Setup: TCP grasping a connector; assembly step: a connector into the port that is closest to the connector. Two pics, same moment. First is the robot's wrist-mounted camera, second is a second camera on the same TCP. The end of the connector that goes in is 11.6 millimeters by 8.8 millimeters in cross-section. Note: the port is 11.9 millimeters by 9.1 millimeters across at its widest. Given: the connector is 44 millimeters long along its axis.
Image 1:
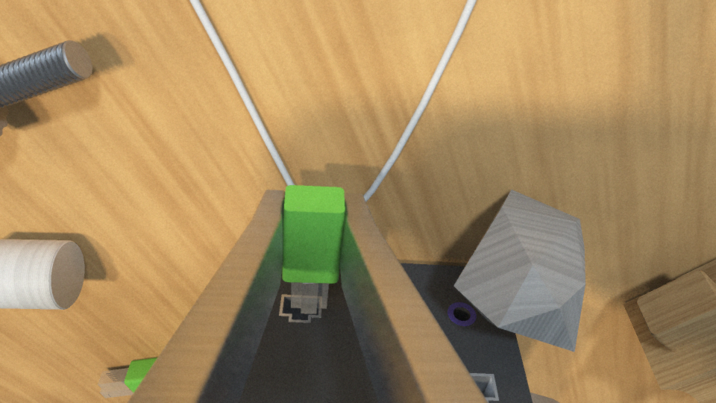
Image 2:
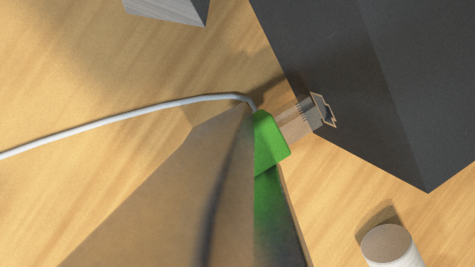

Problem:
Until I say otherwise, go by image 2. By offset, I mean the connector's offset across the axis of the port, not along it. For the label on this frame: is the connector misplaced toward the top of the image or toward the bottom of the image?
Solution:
Top
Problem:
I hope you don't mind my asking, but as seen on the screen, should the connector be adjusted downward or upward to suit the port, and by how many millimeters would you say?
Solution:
Downward, 2.1 mm
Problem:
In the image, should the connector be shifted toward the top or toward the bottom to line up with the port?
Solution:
Toward the bottom
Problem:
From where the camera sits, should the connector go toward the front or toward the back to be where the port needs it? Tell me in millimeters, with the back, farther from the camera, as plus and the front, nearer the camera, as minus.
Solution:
+1.5 mm
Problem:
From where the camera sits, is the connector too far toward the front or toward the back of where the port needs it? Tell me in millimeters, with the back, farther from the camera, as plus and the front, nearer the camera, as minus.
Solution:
-1.5 mm
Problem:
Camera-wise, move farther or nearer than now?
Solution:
Farther
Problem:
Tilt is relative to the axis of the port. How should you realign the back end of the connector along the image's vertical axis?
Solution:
Tilt it down
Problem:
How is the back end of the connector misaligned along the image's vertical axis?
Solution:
Tilted up
